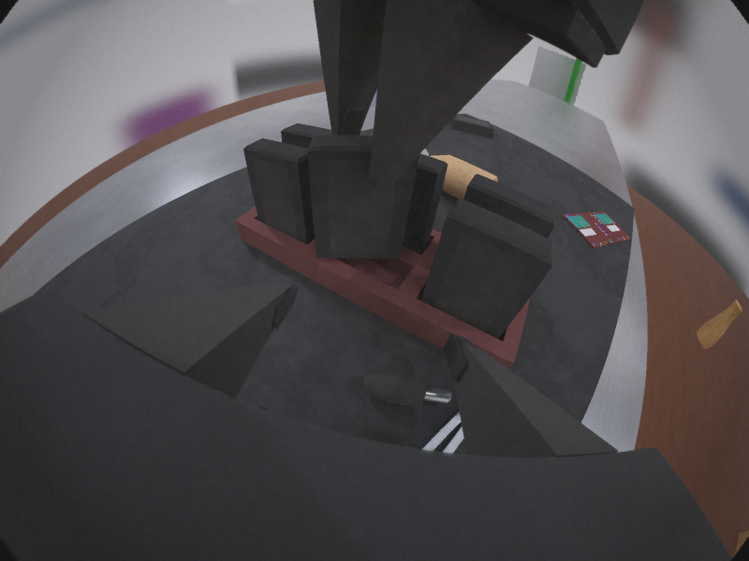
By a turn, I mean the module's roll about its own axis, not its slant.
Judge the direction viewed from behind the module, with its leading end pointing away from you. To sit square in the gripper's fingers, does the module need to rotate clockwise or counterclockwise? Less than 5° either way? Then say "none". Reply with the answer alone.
counterclockwise
